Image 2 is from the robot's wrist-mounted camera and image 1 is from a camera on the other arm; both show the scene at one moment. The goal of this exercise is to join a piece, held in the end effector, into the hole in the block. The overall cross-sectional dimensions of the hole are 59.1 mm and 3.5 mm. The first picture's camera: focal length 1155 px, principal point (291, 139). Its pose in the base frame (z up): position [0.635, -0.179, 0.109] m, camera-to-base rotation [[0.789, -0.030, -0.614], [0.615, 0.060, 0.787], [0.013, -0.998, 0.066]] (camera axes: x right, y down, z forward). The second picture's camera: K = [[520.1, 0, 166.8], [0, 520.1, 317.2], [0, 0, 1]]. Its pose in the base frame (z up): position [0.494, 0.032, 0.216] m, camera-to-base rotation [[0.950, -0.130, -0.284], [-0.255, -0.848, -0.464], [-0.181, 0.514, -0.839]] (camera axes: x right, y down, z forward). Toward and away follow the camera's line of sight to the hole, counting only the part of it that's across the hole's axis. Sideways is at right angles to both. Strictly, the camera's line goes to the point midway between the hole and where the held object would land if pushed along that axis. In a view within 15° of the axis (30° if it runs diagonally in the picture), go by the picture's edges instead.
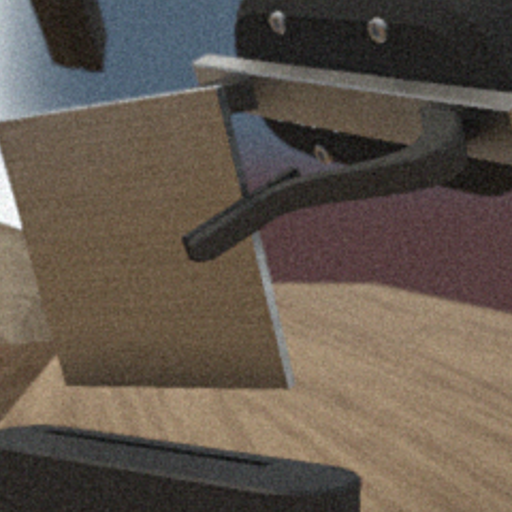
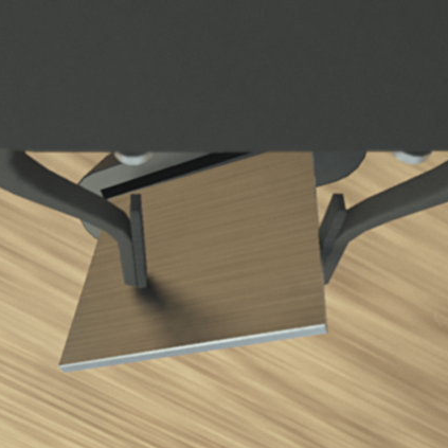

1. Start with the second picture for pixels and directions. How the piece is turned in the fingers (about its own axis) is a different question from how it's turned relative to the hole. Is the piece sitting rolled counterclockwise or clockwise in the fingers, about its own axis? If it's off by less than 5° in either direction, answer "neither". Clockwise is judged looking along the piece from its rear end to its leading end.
Counterclockwise
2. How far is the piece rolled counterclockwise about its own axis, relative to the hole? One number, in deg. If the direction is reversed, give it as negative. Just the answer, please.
0
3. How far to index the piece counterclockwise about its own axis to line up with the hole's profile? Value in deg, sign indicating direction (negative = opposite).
0
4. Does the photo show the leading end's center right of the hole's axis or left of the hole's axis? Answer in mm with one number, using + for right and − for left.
5.0
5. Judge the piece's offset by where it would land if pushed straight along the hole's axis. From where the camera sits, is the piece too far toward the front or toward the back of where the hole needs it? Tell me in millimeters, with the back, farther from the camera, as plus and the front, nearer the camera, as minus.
-4.1 mm
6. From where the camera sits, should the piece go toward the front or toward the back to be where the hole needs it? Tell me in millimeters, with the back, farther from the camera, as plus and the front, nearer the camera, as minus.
+4.1 mm
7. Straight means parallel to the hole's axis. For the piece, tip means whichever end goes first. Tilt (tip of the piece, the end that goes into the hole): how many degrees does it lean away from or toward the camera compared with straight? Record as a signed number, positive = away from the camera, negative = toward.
-17°
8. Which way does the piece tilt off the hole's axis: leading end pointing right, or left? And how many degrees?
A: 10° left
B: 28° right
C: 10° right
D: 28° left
A
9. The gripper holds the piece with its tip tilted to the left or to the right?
The tip is tilted to the left.
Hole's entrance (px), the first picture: (150, 446)
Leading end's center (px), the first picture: (173, 385)
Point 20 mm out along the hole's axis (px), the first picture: (152, 350)
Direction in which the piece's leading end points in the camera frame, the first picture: [0.23, 0.96, 0.17]
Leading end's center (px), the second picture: (204, 174)
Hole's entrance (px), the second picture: (188, 166)
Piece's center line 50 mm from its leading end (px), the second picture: (184, 314)
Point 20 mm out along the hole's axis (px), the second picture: (177, 186)
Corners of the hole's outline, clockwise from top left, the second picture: (99, 189), (285, 128), (288, 140), (104, 200)
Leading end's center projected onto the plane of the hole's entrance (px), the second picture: (209, 162)
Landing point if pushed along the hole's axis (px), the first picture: (172, 451)
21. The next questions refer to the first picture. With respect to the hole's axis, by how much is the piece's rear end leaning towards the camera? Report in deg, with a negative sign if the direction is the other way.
12
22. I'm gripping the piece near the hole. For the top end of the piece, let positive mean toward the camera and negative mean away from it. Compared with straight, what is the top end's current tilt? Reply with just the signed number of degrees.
12
